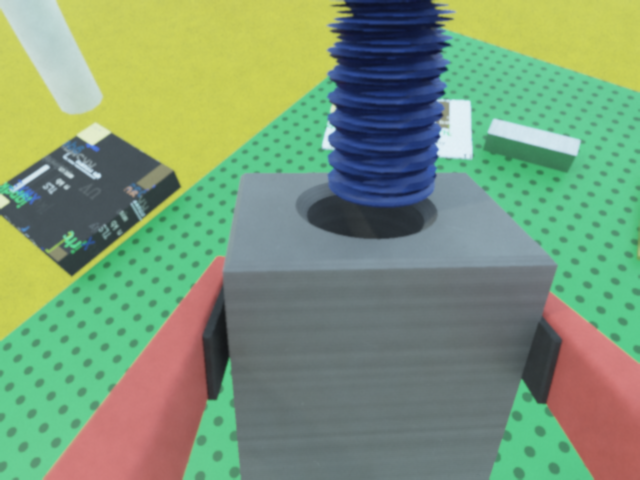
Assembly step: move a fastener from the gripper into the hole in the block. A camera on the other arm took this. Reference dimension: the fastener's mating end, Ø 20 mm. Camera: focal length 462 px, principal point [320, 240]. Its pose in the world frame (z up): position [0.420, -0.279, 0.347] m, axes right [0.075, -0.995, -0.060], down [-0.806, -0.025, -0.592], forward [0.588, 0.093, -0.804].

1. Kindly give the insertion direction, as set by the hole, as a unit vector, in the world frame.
[-0.43, 0.05, -0.90]
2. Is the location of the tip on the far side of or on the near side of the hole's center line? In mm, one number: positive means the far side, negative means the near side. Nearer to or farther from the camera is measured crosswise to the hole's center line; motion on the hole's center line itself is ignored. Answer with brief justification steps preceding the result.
Tip at [380, 186], hole at [365, 205]
Gap along the axis ≈ 2.1 mm
Pushed straight in, it lands at [379, 196]
Its miss has a component of 9.7 px to the far side
Scale that way ≈ 2.2 px/mm
Offset = 9.7 / 2.2 = 4.4 mm
So: +4.4
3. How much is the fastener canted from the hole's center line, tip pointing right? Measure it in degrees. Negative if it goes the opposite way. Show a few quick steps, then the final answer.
Tip at [380, 186]
20 mm back along its center line: [387, 72]
If it were straight, that would be at [391, 72]
The difference has a component of 4.4 px left
At about 6.19 px/mm, that's 4.4 / 6.19 = 0.7 mm
Its rear end leans asin(0.7 / 20) = 2° that way, so its tip points right
So: +2
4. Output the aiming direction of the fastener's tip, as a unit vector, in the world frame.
[-0.41, 0.01, -0.91]
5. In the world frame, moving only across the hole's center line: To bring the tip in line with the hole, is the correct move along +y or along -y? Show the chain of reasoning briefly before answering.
Move right ≈ -2.3 mm, along [-0.06, -1.00, -0.03]
Move to the far side ≈ -4.4 mm, along [0.90, -0.04, -0.43]
y: -2.3 × -1.0 + -4.4 × -0.04 = 2.5 mm
So: +y
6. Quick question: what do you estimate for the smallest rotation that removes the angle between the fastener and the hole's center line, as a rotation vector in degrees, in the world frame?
[2, 1, -1]
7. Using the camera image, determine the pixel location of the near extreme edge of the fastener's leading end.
[379, 207]
